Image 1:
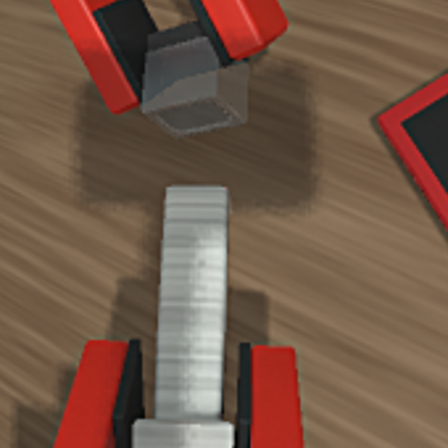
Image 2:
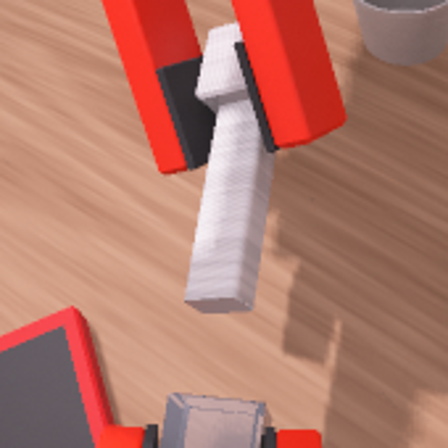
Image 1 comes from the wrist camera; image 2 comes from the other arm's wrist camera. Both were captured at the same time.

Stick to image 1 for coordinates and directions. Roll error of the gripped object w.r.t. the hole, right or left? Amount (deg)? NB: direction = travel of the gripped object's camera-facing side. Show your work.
Across its tip, its midline runs from [167, 194] to [229, 194]
Matched to the hole, that would run from [171, 199] to [226, 189]
So it's rolled about 24° right
=> right, 24 degrees

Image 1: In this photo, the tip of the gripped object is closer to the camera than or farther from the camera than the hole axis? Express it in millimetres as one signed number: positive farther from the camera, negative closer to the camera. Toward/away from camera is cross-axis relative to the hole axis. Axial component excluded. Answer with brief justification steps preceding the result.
Image 1: tip at [198, 194], hole at [194, 118]
Image 2: tip at [218, 306], hole at [222, 405]
Let g be the gap along the axis, d the offset away from image 1's camera, and s the offset to the right in image 1
s ≈ 1.9 mm
In image 1 it looks 16.9 mm out along the axis: 0.88 g + 0.48 d = 16.9
In image 2 it looks 21.4 mm out along the axis: 0.98 g - 0.15 d - 0.13 s = 21.4
Solving: g = 21.5 mm, d = -4.1 mm
=> -4.1

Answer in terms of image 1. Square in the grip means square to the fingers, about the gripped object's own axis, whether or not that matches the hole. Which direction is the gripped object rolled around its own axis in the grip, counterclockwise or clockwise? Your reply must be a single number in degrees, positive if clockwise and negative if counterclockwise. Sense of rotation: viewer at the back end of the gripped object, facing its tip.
-3

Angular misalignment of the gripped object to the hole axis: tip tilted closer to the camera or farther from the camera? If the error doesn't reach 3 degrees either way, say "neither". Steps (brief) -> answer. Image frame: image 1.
If it were straight, the gripped object would be seen about 67° from end-on
It's seen about 67° from end-on
Its back end leans 67 - 67 = 0°
=> neither
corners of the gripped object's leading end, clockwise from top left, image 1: [164, 185], [228, 185], [230, 202], [170, 202]
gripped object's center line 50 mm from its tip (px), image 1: [188, 418]
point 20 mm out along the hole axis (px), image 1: [190, 194]
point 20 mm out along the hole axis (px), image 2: [235, 317]
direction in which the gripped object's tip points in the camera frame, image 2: [-0.13, 0.97, -0.22]
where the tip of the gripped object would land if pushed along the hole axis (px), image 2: [204, 400]
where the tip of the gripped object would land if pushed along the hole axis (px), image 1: [202, 111]
